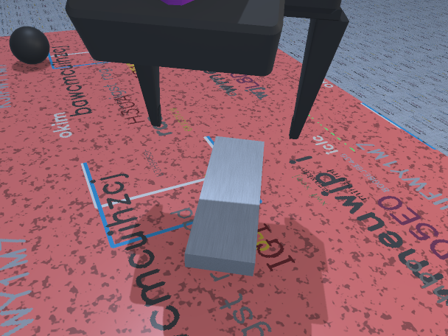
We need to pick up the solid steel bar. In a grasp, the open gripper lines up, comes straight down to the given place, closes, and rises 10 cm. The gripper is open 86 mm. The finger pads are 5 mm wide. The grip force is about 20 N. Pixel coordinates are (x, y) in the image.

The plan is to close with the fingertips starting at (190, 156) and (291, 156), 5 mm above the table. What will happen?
It swings in the fingers, since they grip too far from its center of mass.
